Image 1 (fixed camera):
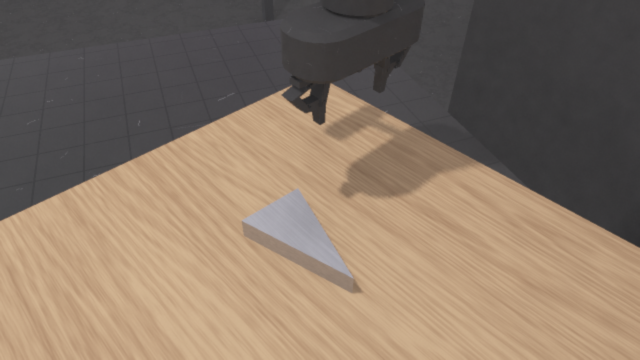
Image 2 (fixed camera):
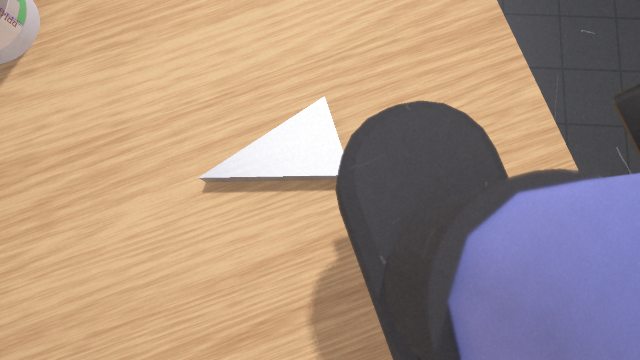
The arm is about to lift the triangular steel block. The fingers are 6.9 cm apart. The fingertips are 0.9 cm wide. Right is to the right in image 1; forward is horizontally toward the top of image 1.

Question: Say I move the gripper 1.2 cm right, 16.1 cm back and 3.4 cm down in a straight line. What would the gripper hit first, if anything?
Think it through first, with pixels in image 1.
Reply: Path of the gripper's tip: [350, 105] to [377, 278]
Height above the table: 7.5 cm to 4.1 cm
Nothing is in the way.
Answer: Nothing
